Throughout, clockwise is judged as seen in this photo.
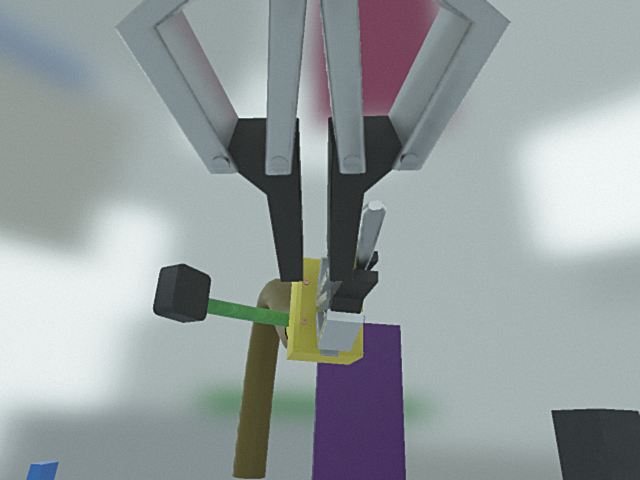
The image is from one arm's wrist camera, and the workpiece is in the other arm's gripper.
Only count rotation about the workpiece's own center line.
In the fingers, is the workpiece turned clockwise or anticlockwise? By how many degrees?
11° anticlockwise
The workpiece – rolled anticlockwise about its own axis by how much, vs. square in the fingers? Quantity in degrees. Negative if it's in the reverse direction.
11
